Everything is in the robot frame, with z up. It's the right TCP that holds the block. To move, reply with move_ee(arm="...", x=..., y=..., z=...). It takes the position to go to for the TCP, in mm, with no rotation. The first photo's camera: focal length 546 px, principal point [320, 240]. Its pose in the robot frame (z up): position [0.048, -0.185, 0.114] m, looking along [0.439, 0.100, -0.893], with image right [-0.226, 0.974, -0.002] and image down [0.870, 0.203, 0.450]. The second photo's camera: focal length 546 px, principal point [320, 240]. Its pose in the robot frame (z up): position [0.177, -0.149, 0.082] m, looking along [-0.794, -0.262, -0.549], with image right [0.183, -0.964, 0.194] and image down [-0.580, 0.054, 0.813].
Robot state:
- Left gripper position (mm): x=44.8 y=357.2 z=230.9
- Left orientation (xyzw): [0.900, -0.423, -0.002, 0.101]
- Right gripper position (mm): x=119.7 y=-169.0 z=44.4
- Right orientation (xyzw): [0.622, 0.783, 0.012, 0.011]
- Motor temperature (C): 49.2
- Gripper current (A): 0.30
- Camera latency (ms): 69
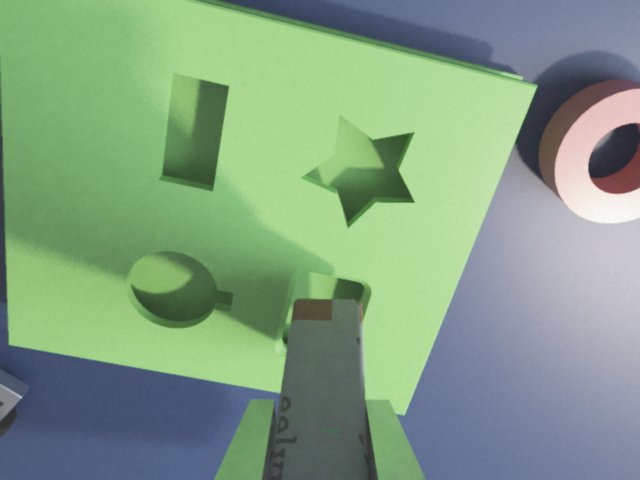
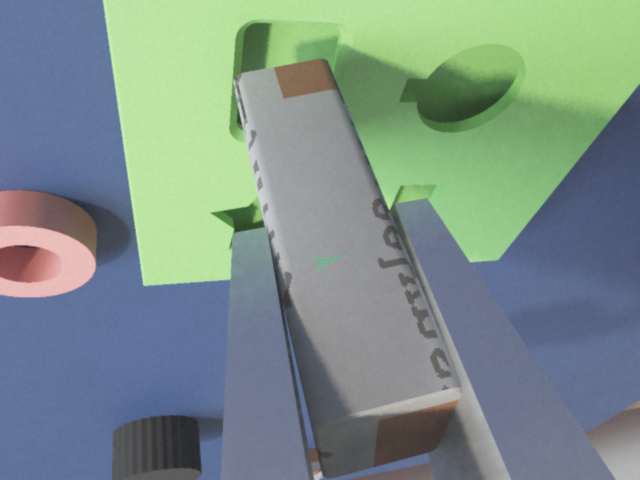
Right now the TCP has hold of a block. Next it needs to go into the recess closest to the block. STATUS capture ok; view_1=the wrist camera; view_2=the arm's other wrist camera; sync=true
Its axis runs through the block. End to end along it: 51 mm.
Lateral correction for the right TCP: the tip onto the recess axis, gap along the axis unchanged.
move_ee(arm="right", x=120.3, y=-170.1, z=44.4)
